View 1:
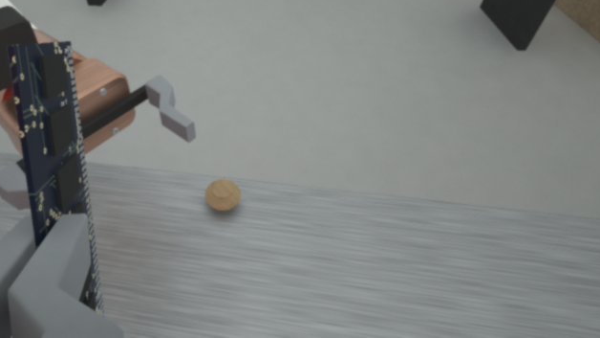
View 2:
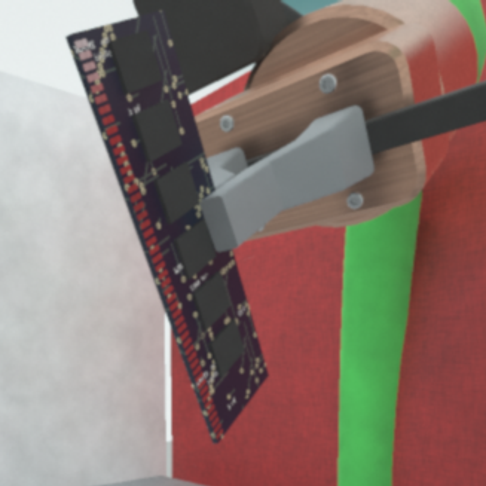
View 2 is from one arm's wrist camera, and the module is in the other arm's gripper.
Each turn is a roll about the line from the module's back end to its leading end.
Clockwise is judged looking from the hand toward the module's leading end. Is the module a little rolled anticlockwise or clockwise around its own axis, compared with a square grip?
Anticlockwise
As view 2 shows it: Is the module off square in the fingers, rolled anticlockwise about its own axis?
No
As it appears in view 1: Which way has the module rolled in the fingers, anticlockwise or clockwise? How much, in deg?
Anticlockwise, 3°
